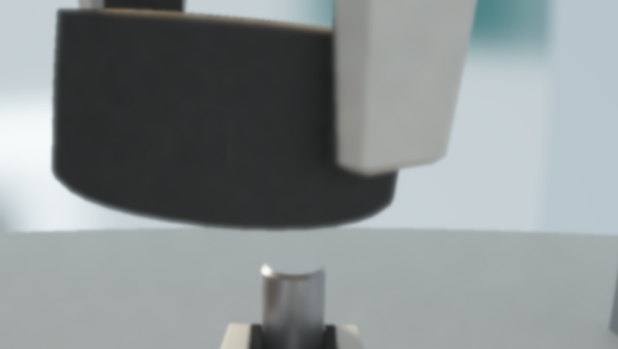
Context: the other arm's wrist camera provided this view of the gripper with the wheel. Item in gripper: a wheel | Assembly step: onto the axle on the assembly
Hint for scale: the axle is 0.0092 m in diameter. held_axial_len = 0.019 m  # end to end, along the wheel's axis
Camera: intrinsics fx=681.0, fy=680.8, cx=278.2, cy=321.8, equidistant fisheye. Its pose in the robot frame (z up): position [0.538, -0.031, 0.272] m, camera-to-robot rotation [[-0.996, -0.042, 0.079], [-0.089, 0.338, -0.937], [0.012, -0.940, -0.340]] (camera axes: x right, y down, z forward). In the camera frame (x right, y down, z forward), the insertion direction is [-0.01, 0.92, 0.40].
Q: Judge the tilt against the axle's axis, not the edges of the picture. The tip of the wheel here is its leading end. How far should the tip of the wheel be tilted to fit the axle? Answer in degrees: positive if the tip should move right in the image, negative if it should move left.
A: +6°
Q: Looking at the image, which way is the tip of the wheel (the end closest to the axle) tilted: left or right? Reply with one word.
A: left
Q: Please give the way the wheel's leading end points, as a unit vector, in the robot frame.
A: [0.11, -0.10, -0.99]
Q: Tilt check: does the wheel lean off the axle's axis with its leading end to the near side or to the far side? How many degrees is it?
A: 3 degrees to the far side
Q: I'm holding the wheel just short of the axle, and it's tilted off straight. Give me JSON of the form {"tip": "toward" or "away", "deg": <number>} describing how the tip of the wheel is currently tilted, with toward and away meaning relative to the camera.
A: {"tip": "away", "deg": 3}
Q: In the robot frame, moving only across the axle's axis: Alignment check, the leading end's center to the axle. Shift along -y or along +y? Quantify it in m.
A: 0.010 m -y
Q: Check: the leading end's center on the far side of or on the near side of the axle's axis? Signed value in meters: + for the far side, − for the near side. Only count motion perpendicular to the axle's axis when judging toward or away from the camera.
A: -0.009
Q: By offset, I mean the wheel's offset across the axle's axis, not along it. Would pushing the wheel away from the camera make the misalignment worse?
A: No
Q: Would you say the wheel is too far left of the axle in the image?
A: Yes
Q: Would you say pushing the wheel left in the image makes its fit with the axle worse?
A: Yes
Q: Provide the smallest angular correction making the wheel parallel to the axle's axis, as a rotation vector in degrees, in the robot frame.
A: [2, 6, 0]
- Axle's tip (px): (293, 265)
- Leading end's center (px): (223, 176)
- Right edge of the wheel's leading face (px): (389, 195)
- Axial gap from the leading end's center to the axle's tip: 0.015 m
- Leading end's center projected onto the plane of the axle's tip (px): (225, 287)
